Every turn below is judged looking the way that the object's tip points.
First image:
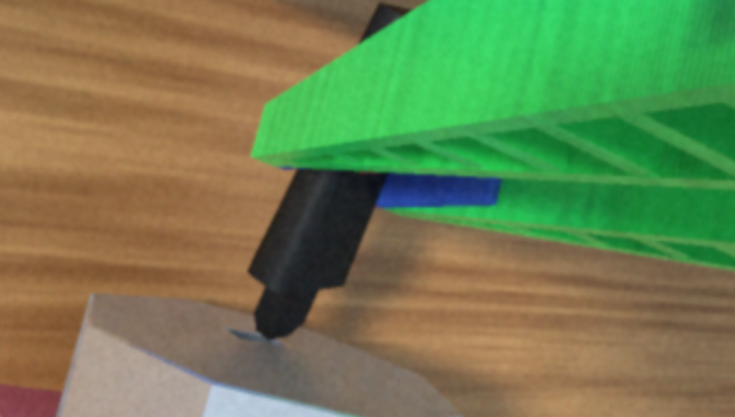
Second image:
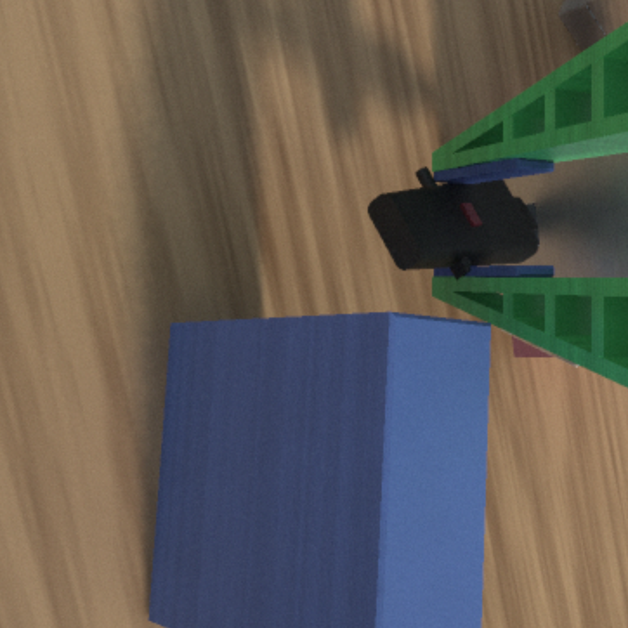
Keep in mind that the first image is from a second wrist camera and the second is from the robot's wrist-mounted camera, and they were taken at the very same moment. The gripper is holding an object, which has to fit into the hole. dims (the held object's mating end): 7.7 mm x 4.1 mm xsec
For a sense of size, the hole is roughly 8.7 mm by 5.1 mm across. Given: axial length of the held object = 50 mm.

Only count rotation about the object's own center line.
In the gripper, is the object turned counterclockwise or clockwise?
Counterclockwise
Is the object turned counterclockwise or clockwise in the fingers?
Counterclockwise
